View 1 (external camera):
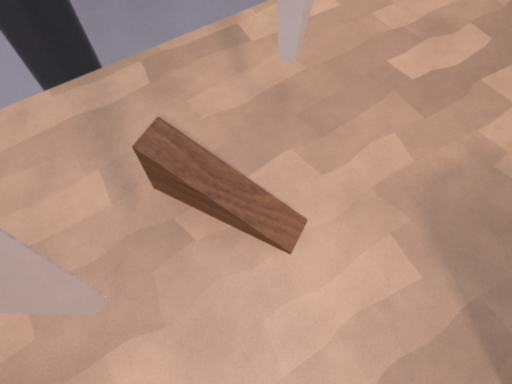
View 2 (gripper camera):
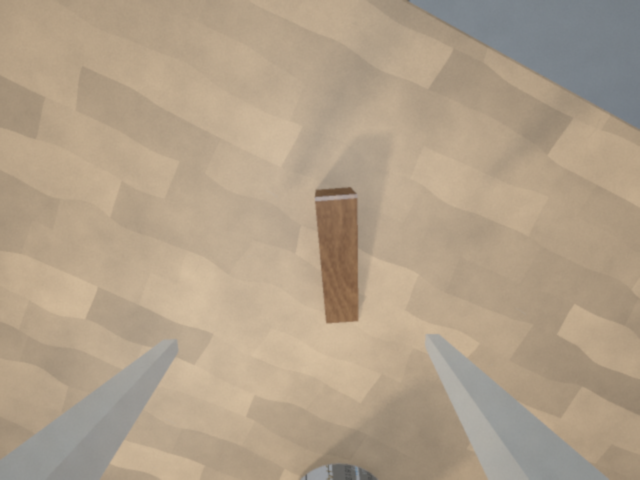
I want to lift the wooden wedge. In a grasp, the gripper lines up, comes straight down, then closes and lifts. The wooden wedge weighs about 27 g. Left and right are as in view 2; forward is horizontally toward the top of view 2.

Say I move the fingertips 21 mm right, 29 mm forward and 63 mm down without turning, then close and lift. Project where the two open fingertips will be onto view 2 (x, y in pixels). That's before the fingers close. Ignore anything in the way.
(248, 245) and (433, 241)

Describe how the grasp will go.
It's held firmly, and lifts cleanly.

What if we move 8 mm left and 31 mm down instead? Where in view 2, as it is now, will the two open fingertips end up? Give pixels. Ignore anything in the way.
(184, 314) and (392, 310)

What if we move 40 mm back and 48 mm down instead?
(214, 364) and (397, 360)

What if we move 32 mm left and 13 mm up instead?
(86, 361) and (355, 356)

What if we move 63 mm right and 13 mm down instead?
(319, 330) and (548, 325)

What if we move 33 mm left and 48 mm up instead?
(14, 423) and (363, 416)

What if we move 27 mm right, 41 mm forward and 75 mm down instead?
(262, 222) and (439, 218)

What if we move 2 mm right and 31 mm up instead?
(149, 390) and (455, 383)

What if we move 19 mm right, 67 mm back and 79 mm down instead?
(257, 373) and (413, 369)
